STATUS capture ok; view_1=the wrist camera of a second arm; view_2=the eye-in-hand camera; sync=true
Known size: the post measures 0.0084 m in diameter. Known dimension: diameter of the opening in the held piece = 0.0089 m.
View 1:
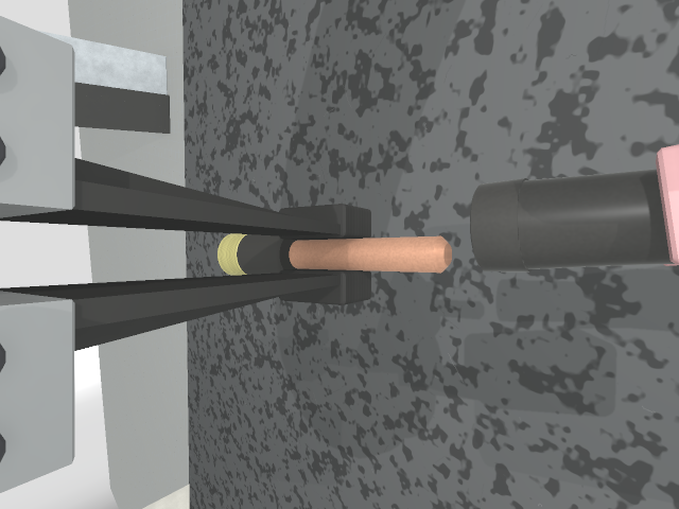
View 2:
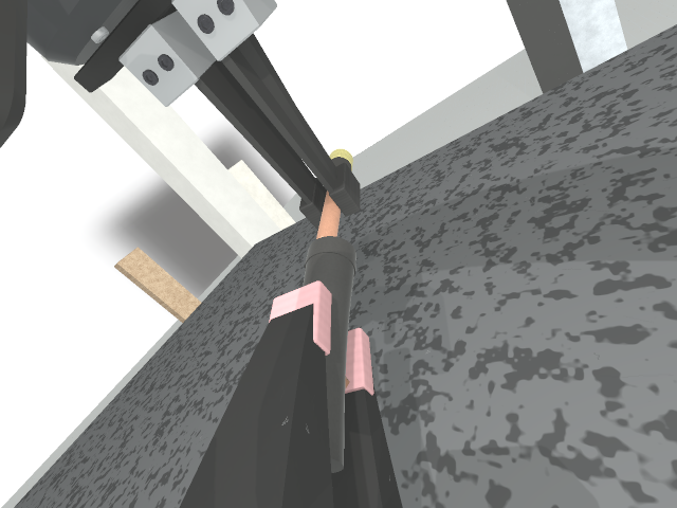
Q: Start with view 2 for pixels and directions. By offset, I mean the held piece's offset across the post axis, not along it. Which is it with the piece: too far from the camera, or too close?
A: Too close to the camera, 4.8 mm.
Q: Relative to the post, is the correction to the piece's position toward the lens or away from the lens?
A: Away from the lens
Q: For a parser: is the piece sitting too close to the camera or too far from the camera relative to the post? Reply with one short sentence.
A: It is too close to the camera.
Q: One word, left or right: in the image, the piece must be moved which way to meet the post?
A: left
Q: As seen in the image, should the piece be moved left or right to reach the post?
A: Left
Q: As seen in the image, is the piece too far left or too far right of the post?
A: Too far right
